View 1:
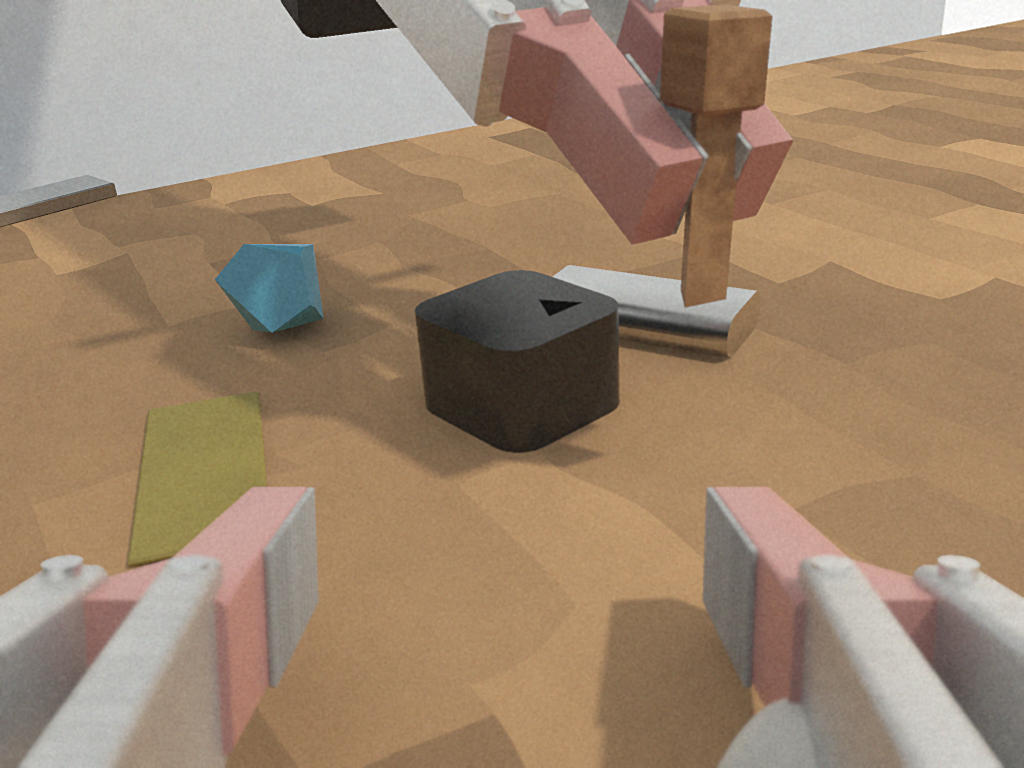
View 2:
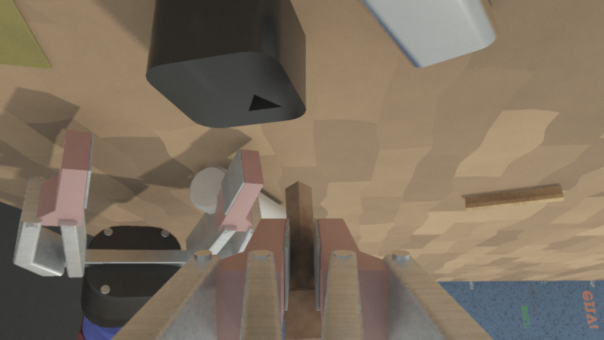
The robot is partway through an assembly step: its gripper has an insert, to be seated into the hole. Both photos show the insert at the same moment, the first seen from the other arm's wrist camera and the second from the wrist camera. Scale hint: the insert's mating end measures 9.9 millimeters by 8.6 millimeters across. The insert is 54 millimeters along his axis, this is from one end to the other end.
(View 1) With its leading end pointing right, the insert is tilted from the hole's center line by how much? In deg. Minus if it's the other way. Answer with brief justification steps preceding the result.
Leading end at [697, 298]
50 mm back along its center line: [716, 32]
If it were straight, that would be at [703, 33]
The difference has a component of 13.0 px right
At about 5.81 px/mm, that's 13.0 / 5.81 = 2.2 mm
Its tail end leans asin(2.2 / 50) = 3° that way, so its leading end points left
Final answer: -3
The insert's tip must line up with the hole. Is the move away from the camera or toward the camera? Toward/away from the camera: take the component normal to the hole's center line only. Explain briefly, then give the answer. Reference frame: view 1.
View 1: leading end at [697, 298], hole at [556, 305]
View 2: leading end at [298, 185], hole at [261, 104]
Let g be the gap along the axis, d the offset away from view 1's camera, and s the offset to the right in view 1
s ≈ 29.7 mm
In view 1 it looks 0.1 mm out along the axis: 0.92 g + 0.39 d - 0.03 s = 0.1
In view 2 it looks 29.0 mm out along the axis: 0.89 g - 0.41 d + 0.2 s = 29.0
Solving: g = 13.0 mm, d = -28.1 mm
Final answer: away
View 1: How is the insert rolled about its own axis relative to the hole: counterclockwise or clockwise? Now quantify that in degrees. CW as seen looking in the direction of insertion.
15 deg clockwise
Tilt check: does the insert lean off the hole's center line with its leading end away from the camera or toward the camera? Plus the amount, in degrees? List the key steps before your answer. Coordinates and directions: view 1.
If it were straight, the insert would be seen about 67° from end-on
It's seen about 69° from end-on
Its tail end leans 69 - 67 = 2° away from the camera, so its leading end points toward the camera
Final answer: 2 deg toward
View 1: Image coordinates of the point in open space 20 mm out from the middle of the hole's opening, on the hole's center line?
[553, 223]
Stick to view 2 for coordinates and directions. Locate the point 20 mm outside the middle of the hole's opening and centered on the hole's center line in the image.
[259, 168]
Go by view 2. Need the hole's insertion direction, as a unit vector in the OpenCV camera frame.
[0.00, -0.94, 0.33]
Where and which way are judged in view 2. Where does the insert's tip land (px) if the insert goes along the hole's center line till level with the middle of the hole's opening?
[298, 153]
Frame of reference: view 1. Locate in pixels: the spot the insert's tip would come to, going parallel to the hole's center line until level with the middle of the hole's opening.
[695, 357]
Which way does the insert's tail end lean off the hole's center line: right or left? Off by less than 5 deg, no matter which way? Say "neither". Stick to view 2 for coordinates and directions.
neither
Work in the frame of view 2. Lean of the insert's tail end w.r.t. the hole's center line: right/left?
right
